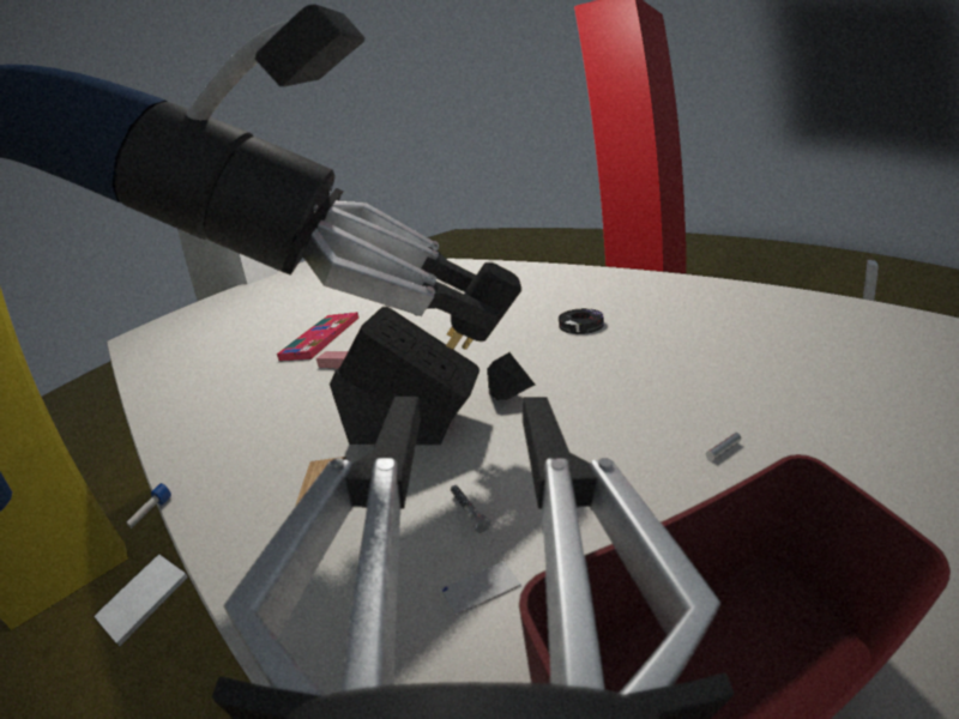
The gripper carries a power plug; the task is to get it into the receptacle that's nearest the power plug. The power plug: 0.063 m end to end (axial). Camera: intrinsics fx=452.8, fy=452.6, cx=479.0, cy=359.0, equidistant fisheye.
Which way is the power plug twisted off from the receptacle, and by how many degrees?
Counterclockwise, 17.1°

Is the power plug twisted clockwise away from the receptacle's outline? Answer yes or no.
No

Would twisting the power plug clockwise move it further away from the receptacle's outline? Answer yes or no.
No

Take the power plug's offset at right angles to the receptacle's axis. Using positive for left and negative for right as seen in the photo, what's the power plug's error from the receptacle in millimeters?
-4.8 mm

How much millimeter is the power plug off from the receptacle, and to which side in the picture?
4.8 mm to the right

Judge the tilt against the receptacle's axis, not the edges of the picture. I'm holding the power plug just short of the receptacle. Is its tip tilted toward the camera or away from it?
Away from the camera.

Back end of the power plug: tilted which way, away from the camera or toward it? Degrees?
Toward the camera, 4.3°

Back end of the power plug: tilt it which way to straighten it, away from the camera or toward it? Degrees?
Away from the camera, 4.3°
